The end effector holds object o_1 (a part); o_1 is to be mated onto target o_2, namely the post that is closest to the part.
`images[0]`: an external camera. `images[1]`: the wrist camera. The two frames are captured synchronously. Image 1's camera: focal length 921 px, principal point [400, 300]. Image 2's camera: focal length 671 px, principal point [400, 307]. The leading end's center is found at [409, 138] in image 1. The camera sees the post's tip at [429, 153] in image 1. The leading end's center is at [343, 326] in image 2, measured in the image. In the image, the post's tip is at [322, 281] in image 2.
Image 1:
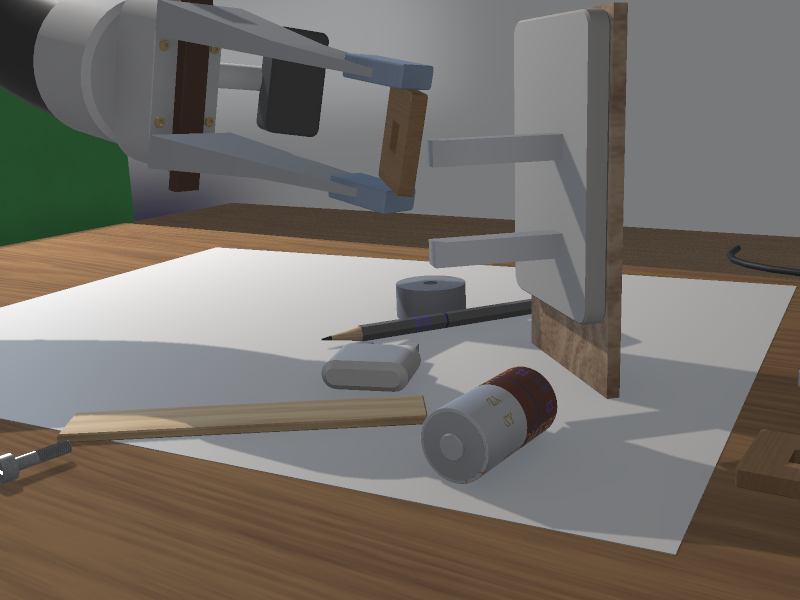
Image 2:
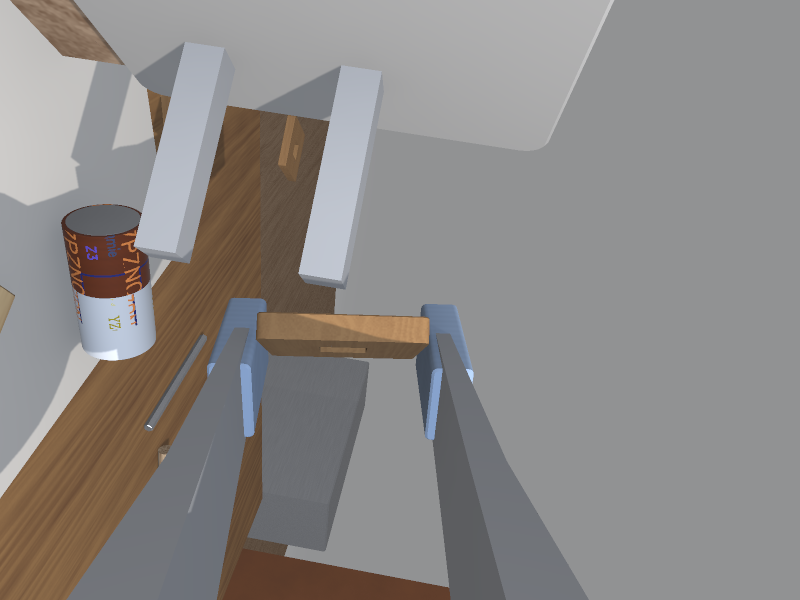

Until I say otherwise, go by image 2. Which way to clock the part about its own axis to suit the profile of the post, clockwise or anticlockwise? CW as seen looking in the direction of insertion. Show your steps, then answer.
Across its leading end, its midline runs from [265, 323] to [420, 328]
Matched to the post, that would run from [267, 325] to [421, 327]
So it's rolled about 6° clockwise
=> anticlockwise
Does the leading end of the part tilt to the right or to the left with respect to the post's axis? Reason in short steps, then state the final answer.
Leading end at [343, 326]
10 mm back along its center line: [342, 366]
If it were straight, that would be at [336, 365]
The difference has a component of 6.3 px to the right
At about 4.07 px/mm, that's 6.3 / 4.07 = 1.5 mm
Its tail end leans asin(1.5 / 10) = 9° that way, so its leading end points to the left
=> left
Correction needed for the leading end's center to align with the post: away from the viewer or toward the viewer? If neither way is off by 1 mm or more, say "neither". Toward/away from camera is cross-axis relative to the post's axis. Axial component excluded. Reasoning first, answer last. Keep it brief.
Image 2: leading end at [343, 326], post at [322, 281]
Image 1: leading end at [409, 138], post at [429, 153]
Let g be the gap along the axis, d the offset away from image 2's camera, and s the offset to the right in image 2
s ≈ 7.2 mm
In image 2 it looks 9.8 mm out along the axis: 0.98 g + 0.19 d = 9.8
In image 1 it looks 7.5 mm out along the axis: 0.97 g - 0.24 d - 0.06 s = 7.5
Solving: g = 9.2 mm, d = 4.1 mm
=> toward
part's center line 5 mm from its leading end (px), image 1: [396, 137]
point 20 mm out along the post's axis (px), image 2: [306, 362]
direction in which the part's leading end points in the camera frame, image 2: [0.02, -0.99, 0.17]
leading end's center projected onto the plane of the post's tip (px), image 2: [350, 290]
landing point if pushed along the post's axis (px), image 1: [432, 137]
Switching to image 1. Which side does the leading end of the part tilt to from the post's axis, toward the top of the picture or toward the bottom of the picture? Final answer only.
down
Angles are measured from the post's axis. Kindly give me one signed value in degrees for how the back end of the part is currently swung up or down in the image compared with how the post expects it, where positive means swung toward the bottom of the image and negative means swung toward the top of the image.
-9°
